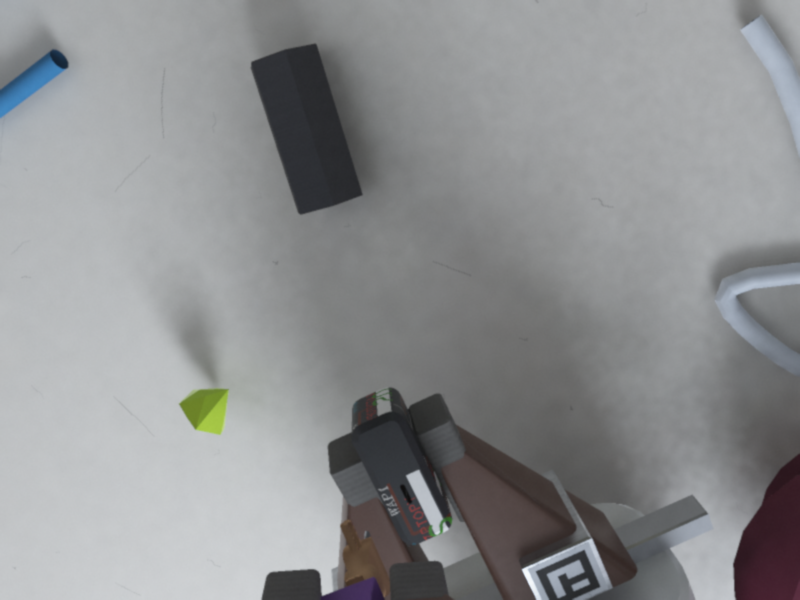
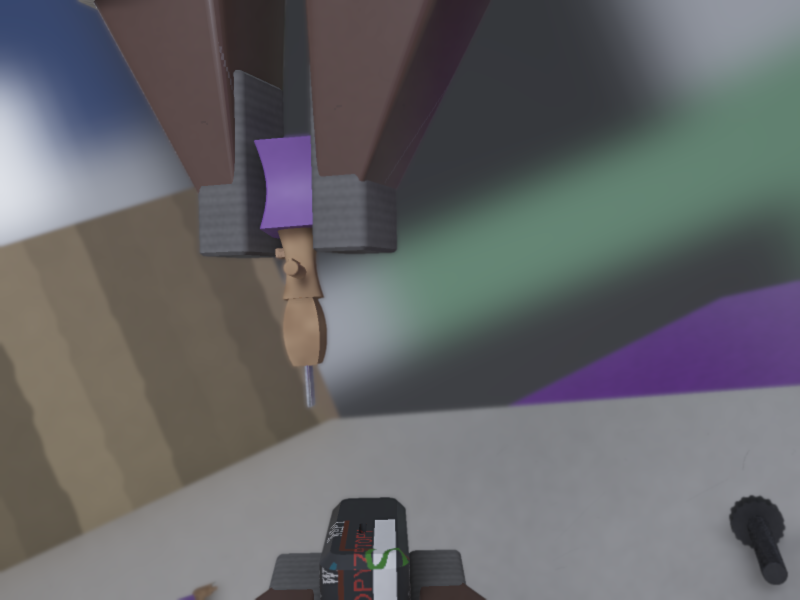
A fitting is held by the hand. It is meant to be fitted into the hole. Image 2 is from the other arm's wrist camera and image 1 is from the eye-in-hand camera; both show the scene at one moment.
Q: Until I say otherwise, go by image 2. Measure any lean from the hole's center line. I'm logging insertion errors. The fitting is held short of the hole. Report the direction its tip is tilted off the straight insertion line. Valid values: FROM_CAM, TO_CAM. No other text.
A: TO_CAM

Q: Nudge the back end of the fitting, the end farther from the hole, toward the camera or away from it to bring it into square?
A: Toward the camera

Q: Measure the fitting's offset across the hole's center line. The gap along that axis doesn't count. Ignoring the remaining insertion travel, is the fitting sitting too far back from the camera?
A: Yes.

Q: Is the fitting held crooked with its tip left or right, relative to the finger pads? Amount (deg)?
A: Right, 4°

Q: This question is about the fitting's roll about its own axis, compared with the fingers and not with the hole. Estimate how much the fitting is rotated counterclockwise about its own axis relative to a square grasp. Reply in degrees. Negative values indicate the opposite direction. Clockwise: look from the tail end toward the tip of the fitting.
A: 20

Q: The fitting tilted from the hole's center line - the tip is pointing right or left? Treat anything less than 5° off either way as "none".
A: none

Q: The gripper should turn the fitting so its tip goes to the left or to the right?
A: So the tip goes to the left.

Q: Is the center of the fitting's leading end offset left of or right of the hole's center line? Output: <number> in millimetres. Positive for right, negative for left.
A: -7.0

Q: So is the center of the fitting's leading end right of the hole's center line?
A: No

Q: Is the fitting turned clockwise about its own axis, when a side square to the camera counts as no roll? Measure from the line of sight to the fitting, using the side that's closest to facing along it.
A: Yes
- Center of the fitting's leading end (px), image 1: [370, 540]
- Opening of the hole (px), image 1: [406, 494]
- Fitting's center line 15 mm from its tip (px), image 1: [365, 582]
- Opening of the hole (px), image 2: [362, 528]
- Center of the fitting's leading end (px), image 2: [311, 406]
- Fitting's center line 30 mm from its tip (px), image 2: [297, 203]
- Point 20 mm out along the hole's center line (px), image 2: [359, 389]
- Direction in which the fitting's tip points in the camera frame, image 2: [0.08, 1.00, -0.04]
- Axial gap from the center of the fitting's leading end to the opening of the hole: 17.4 mm
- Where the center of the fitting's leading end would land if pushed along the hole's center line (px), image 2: [314, 524]
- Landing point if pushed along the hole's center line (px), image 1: [369, 498]
